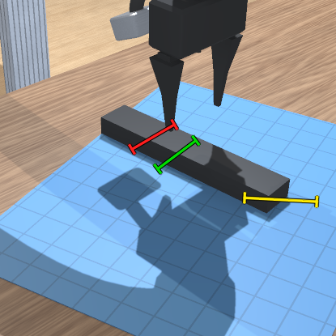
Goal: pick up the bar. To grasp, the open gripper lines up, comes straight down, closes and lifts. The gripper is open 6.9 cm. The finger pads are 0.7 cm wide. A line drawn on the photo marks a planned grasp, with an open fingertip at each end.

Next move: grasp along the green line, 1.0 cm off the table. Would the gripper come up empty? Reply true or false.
false
